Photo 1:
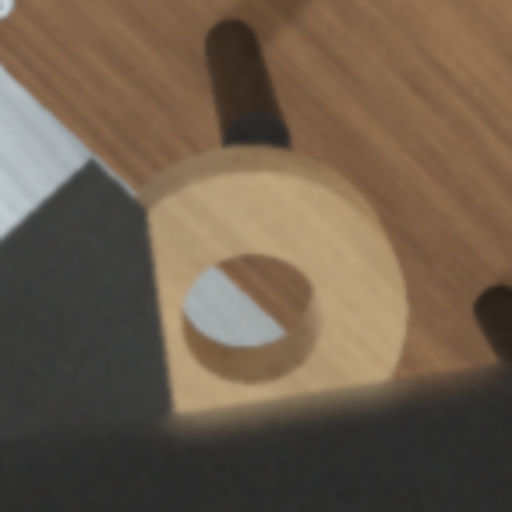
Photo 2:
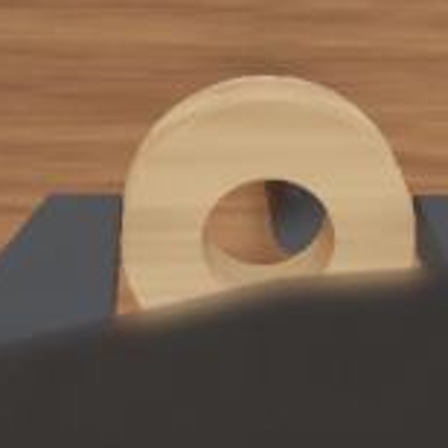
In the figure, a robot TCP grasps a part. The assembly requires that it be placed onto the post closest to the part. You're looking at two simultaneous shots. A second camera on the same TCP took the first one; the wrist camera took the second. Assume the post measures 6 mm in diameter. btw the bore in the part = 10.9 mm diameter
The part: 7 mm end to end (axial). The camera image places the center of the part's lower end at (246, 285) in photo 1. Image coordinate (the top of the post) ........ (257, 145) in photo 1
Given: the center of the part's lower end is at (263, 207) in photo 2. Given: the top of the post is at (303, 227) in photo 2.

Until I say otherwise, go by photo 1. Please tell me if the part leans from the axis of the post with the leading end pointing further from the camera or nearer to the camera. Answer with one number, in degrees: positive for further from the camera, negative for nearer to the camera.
-0.2
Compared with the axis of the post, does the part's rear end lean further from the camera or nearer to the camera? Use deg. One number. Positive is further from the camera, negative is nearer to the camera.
0.2
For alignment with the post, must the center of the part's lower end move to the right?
Yes
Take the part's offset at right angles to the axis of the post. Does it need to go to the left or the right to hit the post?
right
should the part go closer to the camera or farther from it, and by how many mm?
closer to the camera, 8 mm
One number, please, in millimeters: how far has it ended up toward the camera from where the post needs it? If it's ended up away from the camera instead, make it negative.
-8 mm
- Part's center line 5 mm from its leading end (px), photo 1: (250, 309)
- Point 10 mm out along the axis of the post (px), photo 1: (266, 181)
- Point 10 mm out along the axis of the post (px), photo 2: (313, 273)
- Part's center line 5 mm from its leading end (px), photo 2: (266, 230)
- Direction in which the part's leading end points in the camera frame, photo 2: [-0.02, -0.32, 0.95]
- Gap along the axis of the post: 0.012 m
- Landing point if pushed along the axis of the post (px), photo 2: (255, 158)
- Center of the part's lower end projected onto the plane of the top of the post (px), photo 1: (236, 235)
